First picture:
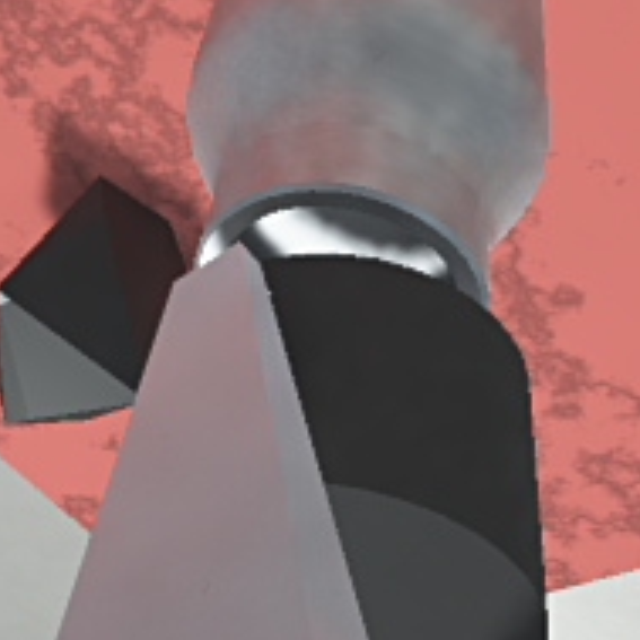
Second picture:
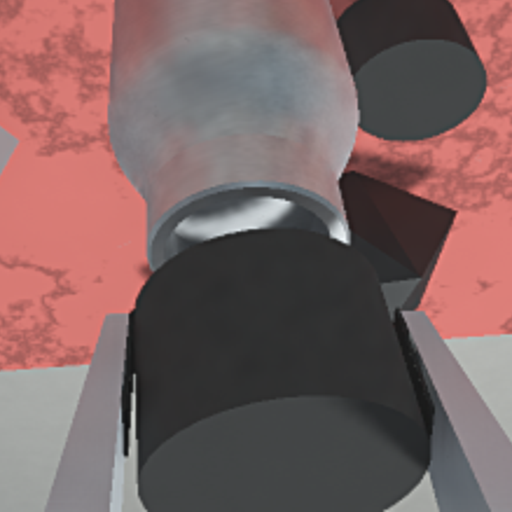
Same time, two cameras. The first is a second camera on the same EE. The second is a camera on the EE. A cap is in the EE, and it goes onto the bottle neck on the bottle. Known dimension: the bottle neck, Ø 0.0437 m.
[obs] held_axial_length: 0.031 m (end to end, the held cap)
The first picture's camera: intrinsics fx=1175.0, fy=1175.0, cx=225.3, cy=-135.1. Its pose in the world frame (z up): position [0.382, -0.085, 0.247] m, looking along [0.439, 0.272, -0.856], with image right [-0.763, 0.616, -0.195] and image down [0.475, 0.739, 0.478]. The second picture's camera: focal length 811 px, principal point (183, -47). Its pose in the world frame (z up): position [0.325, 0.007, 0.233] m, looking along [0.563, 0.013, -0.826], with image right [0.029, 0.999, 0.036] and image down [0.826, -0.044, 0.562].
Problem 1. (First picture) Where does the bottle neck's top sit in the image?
(338, 297)
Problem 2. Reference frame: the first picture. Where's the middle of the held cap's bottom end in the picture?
(345, 378)
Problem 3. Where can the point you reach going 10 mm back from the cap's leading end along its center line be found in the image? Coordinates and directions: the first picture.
(339, 446)
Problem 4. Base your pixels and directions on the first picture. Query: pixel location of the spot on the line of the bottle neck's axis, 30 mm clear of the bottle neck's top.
(310, 486)
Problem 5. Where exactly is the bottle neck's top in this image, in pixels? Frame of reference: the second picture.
(248, 252)
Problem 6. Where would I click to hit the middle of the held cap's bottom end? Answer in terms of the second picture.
(257, 308)
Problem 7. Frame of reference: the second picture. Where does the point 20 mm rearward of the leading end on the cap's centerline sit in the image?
(274, 411)
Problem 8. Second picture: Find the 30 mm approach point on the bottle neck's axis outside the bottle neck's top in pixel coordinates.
(265, 394)
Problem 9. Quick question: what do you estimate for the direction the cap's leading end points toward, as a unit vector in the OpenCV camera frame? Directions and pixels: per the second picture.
[-0.08, -0.54, 0.84]
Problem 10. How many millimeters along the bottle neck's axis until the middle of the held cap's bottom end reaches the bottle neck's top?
15 mm
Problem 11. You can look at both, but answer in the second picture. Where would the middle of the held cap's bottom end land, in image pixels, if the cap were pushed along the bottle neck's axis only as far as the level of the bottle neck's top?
(249, 242)
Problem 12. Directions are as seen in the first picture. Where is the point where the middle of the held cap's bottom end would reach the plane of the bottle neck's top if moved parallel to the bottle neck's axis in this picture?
(356, 290)
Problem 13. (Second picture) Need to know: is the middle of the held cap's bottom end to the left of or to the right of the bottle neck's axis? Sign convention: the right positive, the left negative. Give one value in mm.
0
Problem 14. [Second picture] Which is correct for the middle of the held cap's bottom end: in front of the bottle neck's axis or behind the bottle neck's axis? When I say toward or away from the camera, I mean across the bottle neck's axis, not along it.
In front
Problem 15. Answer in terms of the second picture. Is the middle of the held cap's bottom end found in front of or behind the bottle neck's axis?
In front
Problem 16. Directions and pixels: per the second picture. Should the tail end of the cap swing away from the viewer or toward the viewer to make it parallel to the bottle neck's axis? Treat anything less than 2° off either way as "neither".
neither
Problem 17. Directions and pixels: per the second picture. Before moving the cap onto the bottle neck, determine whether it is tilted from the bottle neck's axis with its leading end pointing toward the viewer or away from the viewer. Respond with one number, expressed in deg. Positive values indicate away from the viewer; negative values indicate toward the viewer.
1
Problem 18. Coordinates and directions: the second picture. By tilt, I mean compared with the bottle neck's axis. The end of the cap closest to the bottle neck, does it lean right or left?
It leans left.
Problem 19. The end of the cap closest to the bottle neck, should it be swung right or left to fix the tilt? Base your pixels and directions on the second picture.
It should be swung right.
